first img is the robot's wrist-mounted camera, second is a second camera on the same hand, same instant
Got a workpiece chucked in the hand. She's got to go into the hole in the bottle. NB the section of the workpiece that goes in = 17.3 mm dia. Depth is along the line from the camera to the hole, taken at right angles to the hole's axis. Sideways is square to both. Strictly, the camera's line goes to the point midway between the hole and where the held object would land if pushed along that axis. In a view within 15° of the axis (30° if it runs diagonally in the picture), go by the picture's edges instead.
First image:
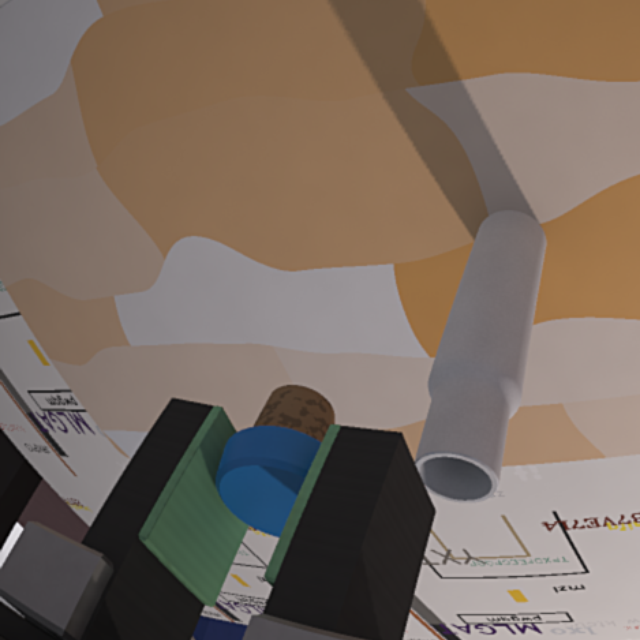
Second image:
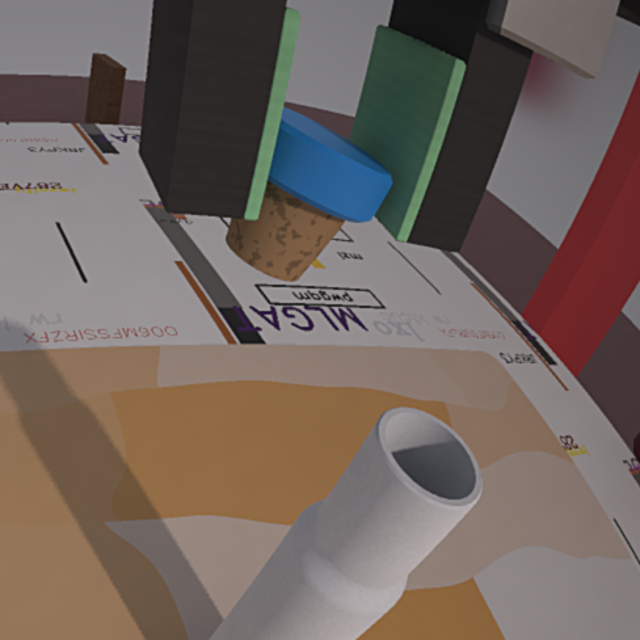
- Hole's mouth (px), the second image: [432, 454]
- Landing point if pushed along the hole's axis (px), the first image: [318, 375]
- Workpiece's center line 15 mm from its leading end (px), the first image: [287, 468]
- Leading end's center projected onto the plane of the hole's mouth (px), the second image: [246, 304]
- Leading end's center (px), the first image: [301, 410]
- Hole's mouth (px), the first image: [455, 479]
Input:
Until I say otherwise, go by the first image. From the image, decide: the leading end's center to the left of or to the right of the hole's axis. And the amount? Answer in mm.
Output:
36.1 mm left
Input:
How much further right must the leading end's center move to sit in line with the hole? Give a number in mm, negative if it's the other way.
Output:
36.1
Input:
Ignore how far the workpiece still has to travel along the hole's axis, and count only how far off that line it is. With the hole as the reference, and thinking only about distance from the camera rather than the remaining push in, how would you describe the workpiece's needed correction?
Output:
Further from the camera
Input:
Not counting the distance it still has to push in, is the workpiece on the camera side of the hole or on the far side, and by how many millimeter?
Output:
On the camera side, 18.6 mm.
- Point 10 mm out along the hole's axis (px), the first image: [448, 514]
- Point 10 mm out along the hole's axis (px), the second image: [464, 408]
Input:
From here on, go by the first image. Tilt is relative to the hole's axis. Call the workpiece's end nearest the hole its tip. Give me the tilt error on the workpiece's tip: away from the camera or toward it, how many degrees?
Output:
Away from the camera, 5°
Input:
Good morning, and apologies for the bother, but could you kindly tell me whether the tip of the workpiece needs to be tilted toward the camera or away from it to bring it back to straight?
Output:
Toward
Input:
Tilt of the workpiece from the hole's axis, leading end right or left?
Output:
Left
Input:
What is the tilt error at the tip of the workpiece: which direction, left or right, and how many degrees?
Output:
Left, 9°
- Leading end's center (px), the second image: [263, 256]
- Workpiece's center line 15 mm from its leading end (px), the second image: [303, 180]
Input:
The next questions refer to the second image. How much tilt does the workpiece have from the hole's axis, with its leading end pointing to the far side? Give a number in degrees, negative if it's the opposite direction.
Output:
-7
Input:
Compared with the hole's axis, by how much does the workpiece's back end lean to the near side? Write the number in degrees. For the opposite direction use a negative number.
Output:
-7
